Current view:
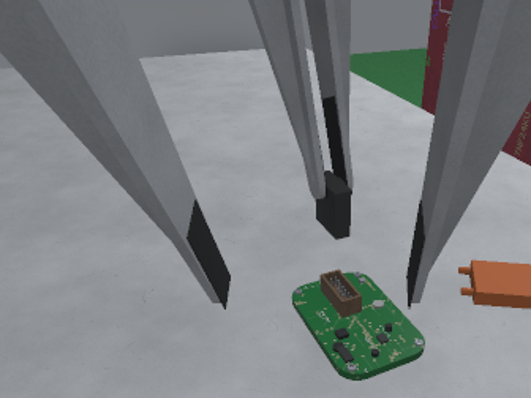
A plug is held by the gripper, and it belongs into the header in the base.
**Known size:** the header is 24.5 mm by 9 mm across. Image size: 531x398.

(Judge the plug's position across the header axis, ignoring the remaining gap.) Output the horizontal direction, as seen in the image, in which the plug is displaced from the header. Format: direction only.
left
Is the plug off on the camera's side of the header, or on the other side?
the other side
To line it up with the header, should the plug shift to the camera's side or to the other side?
the camera's side
